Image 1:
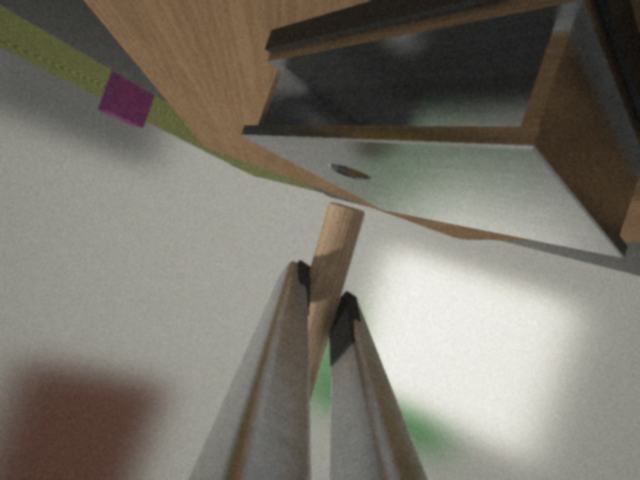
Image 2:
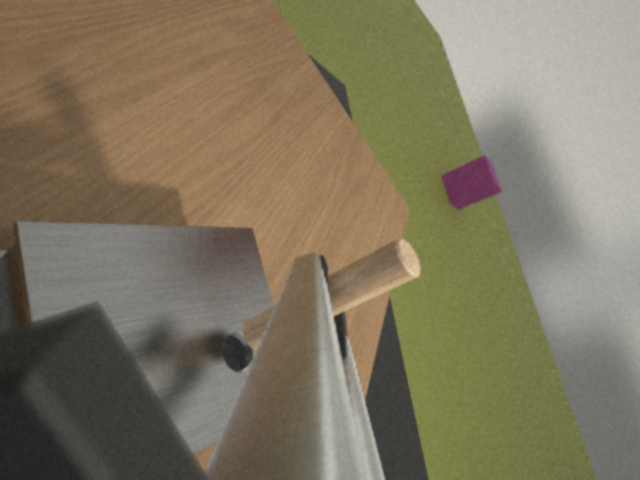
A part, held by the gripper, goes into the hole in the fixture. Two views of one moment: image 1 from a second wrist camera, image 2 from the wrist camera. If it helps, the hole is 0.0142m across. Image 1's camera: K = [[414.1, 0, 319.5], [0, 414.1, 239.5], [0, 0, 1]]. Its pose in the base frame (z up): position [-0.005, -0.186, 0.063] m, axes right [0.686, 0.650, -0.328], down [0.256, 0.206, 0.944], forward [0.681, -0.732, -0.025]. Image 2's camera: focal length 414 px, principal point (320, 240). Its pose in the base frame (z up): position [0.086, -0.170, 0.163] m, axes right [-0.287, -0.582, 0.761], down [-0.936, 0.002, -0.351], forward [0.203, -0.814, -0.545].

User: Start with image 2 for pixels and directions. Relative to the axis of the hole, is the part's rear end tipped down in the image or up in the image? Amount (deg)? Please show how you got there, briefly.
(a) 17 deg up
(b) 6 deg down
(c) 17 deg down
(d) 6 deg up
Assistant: Tip at (254, 334)
50 mm back along its center line: (359, 281)
If it were straight, that would be at (363, 297)
The difference has a component of 16.5 px up in the image
At about 3.22 px/mm, that's 16.5 / 3.22 = 5.1 mm
Its rear end leans asin(5.1 / 50) = 6° that way, so its tip points down in the image
So: d

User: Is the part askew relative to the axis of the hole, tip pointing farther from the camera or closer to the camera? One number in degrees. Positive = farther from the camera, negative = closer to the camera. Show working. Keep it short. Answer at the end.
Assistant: If it were straight, the part would be seen about 44° from end-on
It's seen about 46° from end-on
Its rear end leans 46 - 44 = 2° farther from the camera, so its tip points closer to the camera
So: -2

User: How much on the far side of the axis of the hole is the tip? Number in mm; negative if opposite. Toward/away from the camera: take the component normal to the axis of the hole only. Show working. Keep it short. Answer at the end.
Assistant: Image 2: tip at (254, 334), hole at (238, 351)
Image 1: tip at (347, 206), hole at (350, 173)
Let g be the gap along the axis, d the offset away from image 2's camera, and s the offset downward in image 2
s ≈ -4.4 mm
In image 2 it looks 7.3 mm out along the axis: 0.66 g + 0.75 d + 0.01 s = 7.3
In image 1 it looks 10.6 mm out along the axis: 0.98 g + 0.15 d - 0.13 s = 10.6
Solving: g = 10.1 mm, d = 0.9 mm
So: 0.9
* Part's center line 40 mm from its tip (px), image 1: (314, 320)
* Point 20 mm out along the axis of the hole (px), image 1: (330, 231)
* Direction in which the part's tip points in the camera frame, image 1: [0.27, -0.96, -0.07]
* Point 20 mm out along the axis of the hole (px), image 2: (274, 340)
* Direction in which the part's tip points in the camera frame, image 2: [-0.74, 0.45, 0.50]
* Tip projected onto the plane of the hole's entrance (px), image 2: (236, 340)
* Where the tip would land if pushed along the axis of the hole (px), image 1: (357, 177)
